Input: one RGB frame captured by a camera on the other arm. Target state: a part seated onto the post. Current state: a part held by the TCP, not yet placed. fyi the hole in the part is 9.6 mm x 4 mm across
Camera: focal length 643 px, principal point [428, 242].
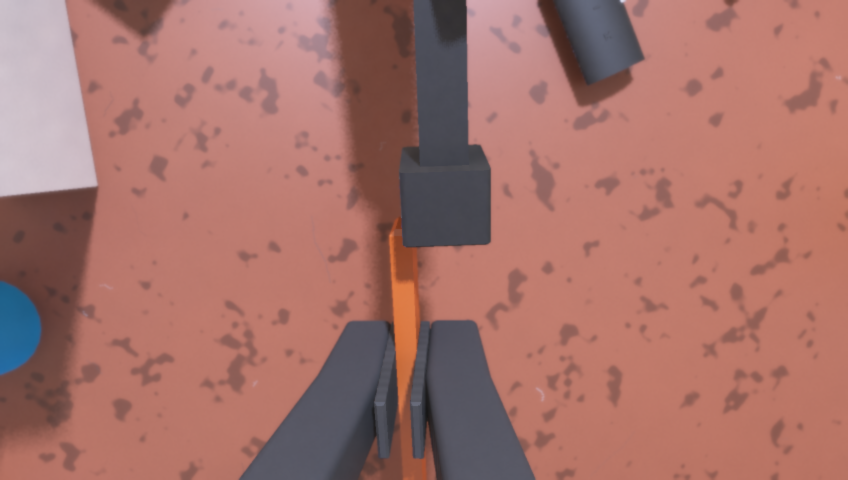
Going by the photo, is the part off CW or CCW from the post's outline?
It's off 4° CCW.
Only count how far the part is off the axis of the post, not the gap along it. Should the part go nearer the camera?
No
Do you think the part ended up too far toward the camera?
Yes
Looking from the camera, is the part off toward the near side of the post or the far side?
Near side
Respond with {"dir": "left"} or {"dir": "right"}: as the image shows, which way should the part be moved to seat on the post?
{"dir": "left"}
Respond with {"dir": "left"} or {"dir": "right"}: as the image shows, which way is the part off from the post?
{"dir": "right"}
